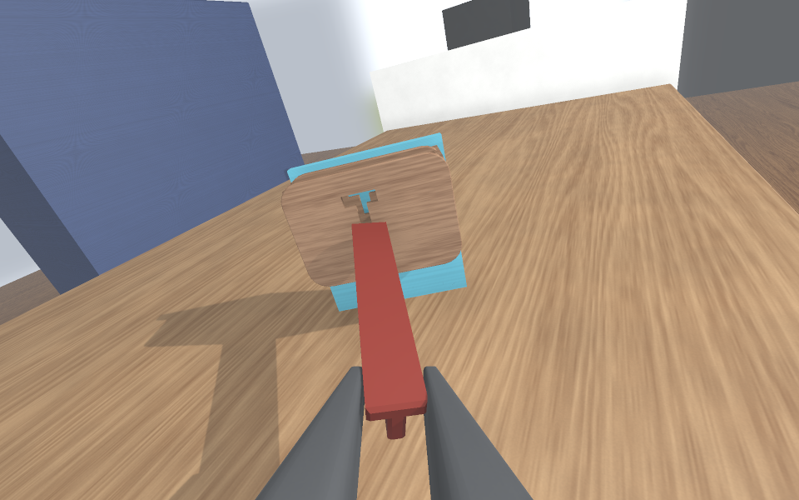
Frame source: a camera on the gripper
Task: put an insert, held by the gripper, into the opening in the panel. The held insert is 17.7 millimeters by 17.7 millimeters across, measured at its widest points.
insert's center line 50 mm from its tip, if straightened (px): (360, 288)
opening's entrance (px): (362, 209)
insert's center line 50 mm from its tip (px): (378, 301)
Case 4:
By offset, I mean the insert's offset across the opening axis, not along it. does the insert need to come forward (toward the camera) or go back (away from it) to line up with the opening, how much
forward, 13.4 mm
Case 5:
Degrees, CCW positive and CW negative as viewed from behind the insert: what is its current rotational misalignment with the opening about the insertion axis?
-13°
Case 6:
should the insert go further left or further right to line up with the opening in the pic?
further left
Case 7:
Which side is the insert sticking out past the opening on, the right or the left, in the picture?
right
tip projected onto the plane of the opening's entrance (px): (369, 235)
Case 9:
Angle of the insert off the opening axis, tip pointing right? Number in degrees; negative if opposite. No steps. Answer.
-10
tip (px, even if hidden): (369, 236)
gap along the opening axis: 1.4 mm
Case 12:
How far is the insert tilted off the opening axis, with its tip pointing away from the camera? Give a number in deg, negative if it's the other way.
-6
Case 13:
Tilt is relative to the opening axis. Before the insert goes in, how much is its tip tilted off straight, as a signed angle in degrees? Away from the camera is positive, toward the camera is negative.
-6°
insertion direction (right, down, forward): [0.00, -0.44, 0.90]
